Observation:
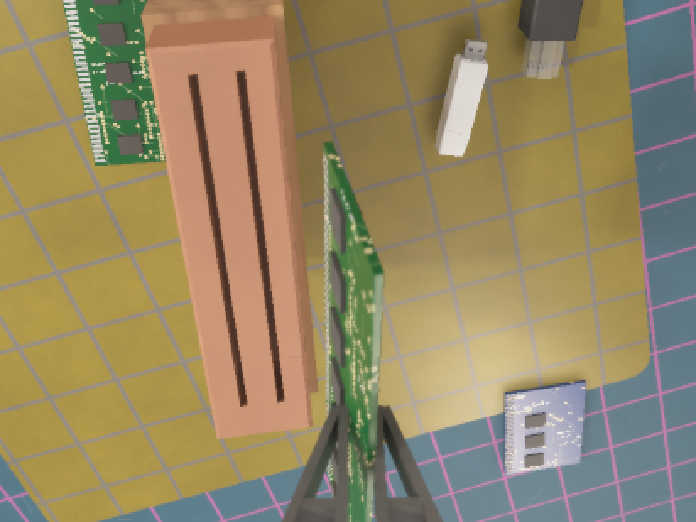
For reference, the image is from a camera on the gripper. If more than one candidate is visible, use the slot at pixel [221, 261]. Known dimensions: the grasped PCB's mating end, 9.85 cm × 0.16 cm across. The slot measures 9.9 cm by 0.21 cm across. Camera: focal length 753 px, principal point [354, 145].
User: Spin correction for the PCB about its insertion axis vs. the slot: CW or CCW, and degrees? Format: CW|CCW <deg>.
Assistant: CCW 2
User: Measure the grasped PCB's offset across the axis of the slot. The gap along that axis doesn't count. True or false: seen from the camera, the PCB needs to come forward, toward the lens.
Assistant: False
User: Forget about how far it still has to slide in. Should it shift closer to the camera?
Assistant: No
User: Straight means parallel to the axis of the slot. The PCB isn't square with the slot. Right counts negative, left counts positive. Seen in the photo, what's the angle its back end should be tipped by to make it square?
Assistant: 8°
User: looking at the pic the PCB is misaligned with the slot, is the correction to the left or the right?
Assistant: to the left
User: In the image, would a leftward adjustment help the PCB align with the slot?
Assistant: Yes
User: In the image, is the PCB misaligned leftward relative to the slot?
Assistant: No
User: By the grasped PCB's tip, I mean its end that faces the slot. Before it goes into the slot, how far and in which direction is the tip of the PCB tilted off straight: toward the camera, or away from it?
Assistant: 6° toward the camera
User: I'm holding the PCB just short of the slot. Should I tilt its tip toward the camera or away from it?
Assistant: Away from the camera.
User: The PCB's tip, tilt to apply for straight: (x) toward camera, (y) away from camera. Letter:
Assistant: y
